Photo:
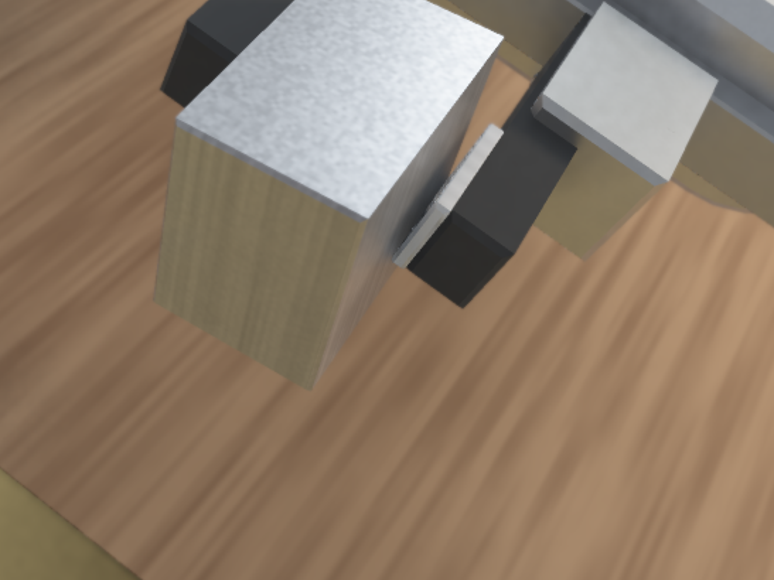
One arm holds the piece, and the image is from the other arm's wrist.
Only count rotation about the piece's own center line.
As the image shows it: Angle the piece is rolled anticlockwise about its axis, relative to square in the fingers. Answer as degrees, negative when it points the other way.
12

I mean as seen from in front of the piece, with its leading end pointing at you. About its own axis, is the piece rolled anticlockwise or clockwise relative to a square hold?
anticlockwise

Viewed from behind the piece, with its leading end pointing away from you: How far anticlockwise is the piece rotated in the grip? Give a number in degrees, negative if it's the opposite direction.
-12
